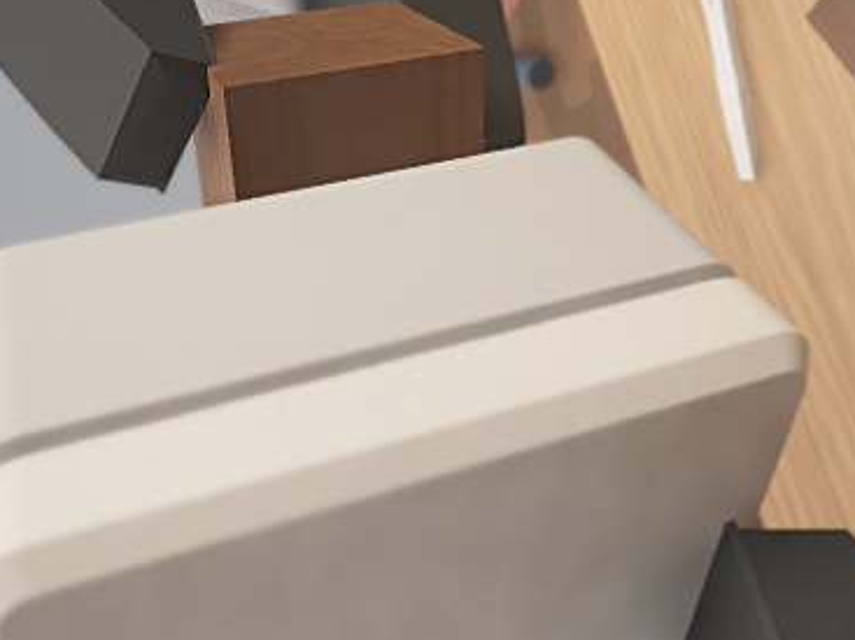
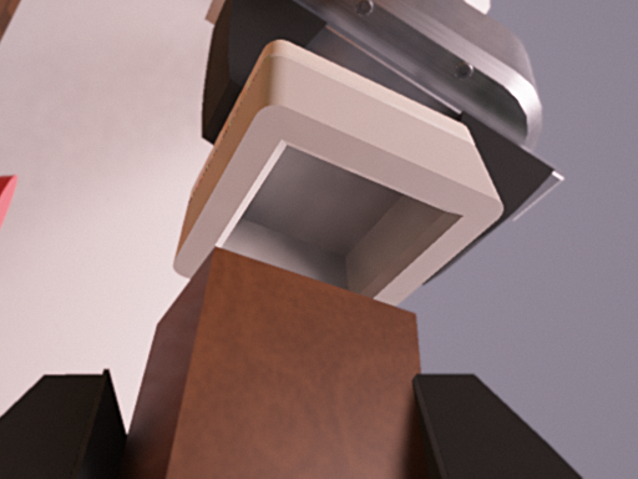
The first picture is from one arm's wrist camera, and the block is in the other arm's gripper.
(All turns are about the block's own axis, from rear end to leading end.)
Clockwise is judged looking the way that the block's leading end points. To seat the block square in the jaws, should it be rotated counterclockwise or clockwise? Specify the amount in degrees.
counterclockwise, 24°
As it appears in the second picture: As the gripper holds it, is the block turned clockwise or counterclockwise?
clockwise
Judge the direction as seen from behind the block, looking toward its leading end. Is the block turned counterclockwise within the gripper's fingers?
no
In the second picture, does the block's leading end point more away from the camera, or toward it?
away
